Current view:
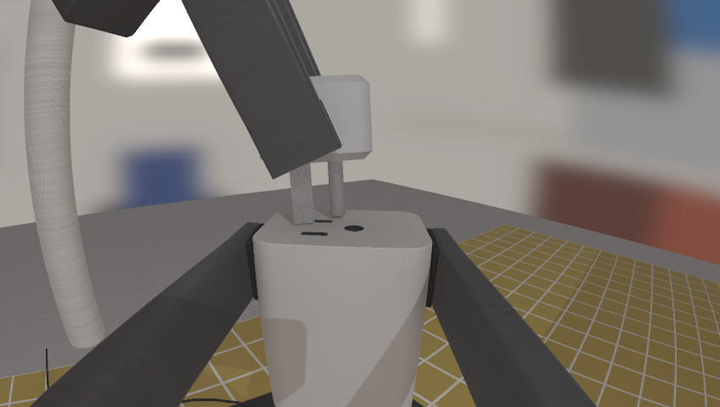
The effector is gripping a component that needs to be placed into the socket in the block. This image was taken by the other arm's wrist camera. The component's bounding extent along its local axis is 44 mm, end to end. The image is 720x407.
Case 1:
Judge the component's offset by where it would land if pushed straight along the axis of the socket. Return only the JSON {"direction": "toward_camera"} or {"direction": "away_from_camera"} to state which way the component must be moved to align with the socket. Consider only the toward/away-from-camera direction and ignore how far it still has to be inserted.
{"direction": "toward_camera"}
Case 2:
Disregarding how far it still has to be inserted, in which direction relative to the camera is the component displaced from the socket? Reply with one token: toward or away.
away
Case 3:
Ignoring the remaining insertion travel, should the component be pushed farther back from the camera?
No.
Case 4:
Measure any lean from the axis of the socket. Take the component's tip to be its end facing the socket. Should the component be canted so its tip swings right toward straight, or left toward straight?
Left
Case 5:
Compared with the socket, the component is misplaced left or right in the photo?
Left
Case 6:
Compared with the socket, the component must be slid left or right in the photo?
Right
